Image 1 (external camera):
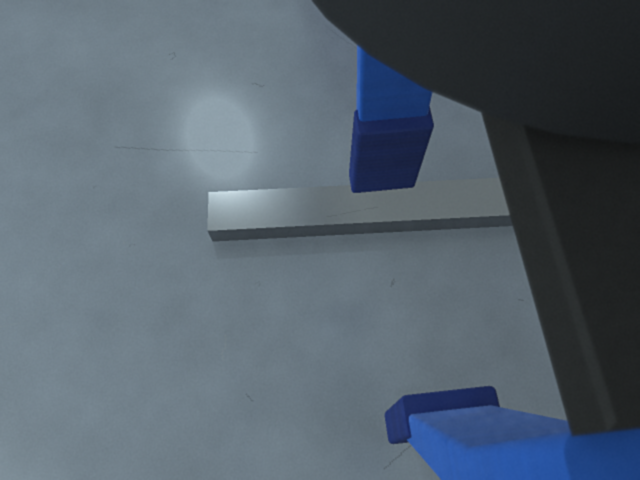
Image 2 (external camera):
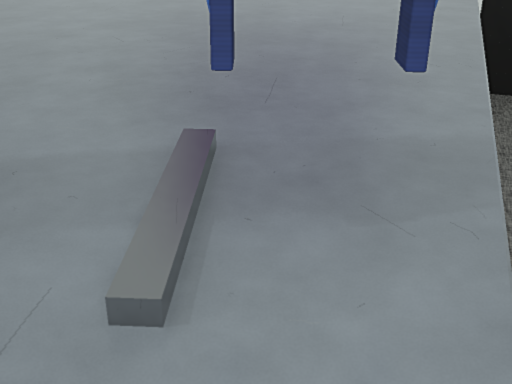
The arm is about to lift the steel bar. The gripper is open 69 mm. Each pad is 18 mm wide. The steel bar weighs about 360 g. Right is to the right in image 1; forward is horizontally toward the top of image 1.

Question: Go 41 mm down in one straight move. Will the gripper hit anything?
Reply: No.
